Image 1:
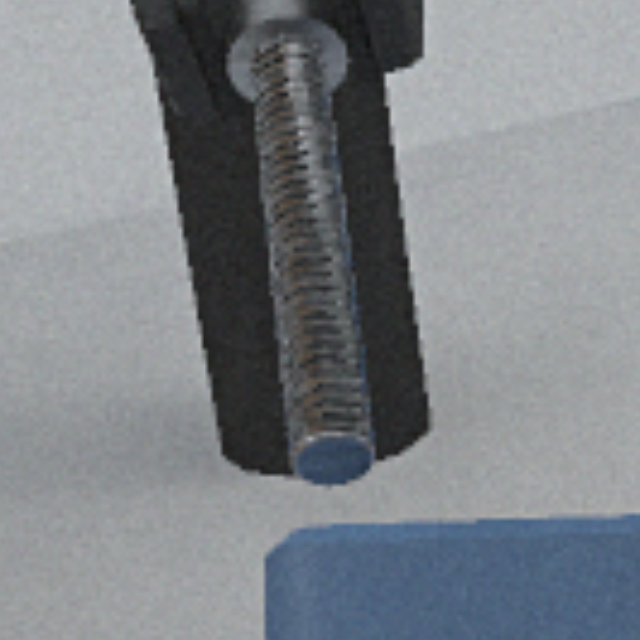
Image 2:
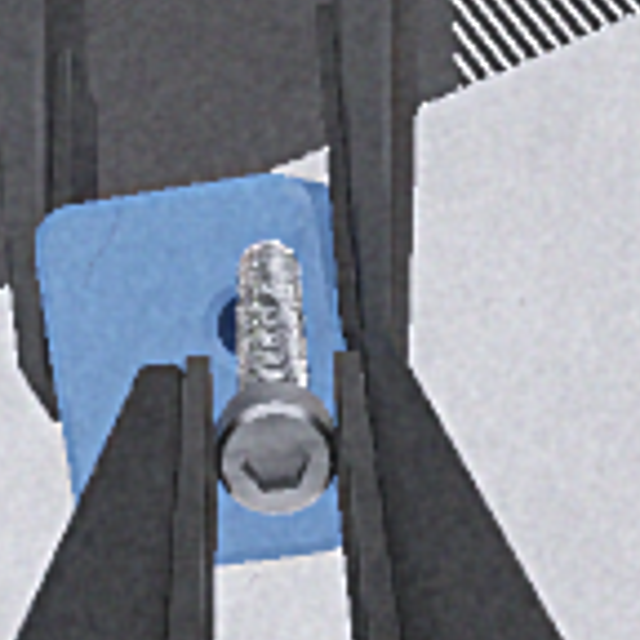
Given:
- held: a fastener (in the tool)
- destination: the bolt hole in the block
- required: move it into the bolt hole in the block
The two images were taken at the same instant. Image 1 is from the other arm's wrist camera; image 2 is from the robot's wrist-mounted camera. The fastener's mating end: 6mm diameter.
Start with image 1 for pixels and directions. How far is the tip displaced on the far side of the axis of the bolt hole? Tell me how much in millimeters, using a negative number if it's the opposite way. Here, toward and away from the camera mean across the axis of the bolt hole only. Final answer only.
-5

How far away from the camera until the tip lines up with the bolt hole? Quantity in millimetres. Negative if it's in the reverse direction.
5

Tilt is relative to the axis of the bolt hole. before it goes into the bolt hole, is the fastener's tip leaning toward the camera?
yes

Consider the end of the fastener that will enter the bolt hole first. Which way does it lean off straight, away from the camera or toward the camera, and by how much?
Toward the camera, 20°

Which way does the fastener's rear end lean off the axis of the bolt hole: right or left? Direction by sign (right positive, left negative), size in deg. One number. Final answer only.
-5

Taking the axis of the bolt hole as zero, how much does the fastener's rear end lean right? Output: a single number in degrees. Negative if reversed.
-5

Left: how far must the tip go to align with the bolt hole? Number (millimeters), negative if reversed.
-4

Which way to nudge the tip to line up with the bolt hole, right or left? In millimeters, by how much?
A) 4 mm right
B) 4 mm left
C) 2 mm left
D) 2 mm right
A
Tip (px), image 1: (333, 462)
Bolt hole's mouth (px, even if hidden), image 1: (398, 571)
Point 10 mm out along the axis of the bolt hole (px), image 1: (395, 433)
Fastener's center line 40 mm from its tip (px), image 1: (286, 47)
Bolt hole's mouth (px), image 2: (247, 327)
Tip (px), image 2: (268, 268)
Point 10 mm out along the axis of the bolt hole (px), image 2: (230, 332)
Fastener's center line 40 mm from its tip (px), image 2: (275, 445)
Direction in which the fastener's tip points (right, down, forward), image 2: [0.00, -0.36, 0.93]
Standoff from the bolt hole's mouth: 6 mm
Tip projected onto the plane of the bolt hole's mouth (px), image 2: (278, 267)
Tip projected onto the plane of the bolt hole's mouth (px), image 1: (335, 555)
